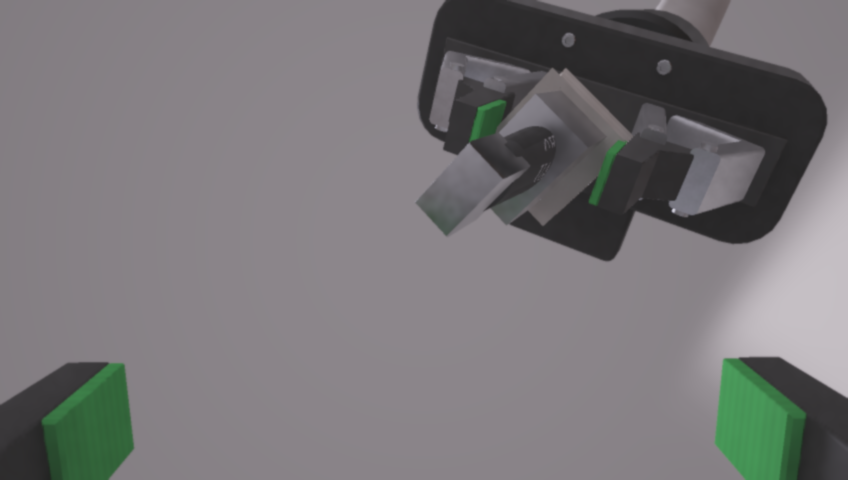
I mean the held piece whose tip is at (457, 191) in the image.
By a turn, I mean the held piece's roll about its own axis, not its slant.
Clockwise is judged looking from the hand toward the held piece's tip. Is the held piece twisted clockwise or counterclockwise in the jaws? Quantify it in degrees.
26.8° counterclockwise
